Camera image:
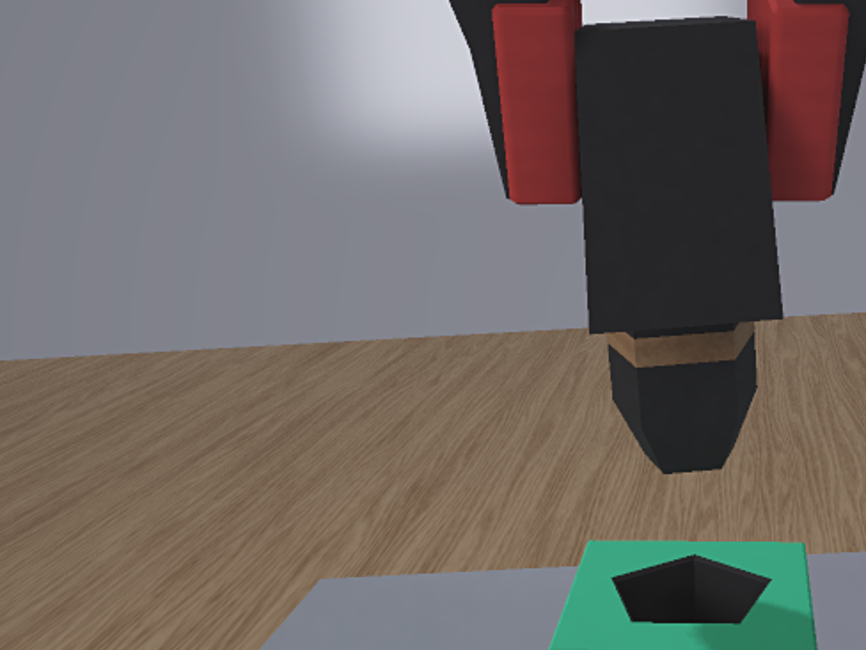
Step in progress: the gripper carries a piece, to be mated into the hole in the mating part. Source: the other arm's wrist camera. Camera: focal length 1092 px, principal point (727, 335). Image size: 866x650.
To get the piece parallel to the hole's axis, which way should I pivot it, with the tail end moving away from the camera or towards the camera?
Away
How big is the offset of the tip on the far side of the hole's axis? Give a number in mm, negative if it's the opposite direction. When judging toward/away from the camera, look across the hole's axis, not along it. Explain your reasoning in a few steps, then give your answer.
Tip at (690, 456), hole at (690, 590)
Gap along the axis ≈ 15.7 mm
Pushed straight in, it lands at (691, 577)
Its miss has a component of 12.8 px away from the camera
Scale that way ≈ 3.58 px/mm
Offset = 12.8 / 3.58 = 3.6 mm
Answer: 3.6
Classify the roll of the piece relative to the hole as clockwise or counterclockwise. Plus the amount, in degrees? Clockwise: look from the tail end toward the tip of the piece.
Counterclockwise, 6 degrees
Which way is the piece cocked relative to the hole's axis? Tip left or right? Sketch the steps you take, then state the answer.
Tip at (690, 456)
50 mm back along its center line: (659, 25)
If it were straight, that would be at (687, 25)
The difference has a component of 27.4 px left
At about 9.19 px/mm, that's 27.4 / 9.19 = 3.0 mm
Its tail end leans asin(3.0 / 50) = 3° that way, so its tip points right
Answer: Right
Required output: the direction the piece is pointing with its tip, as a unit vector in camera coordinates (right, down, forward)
[0.06, 0.95, 0.30]
